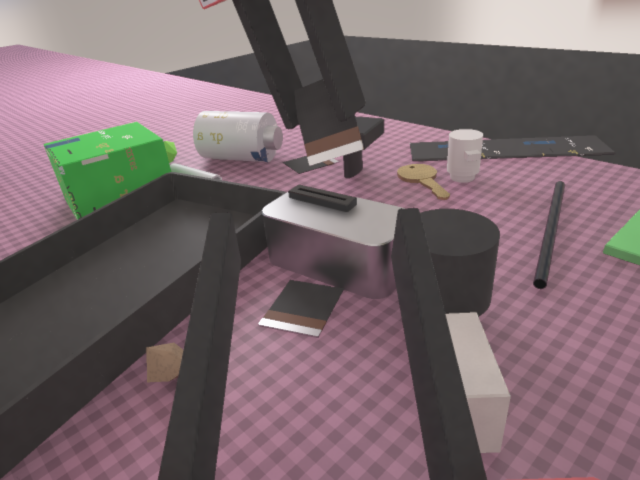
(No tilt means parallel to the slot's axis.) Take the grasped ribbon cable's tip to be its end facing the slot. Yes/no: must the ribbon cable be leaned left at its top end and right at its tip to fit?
no
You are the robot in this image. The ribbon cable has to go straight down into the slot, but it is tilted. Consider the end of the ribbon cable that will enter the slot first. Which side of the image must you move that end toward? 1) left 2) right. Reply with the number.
1
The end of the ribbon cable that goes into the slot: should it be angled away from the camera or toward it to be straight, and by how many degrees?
Away from the camera, 25°
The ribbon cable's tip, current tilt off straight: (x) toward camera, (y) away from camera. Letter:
x
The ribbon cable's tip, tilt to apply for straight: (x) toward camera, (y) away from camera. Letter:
y
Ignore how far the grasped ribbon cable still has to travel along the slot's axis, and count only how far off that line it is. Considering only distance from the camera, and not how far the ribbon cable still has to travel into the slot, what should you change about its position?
Move it farther from the camera
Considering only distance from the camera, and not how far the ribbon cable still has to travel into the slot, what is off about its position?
It is too close to the camera
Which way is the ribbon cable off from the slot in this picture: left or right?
right
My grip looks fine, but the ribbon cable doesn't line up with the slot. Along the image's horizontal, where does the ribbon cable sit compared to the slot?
To the right of it.
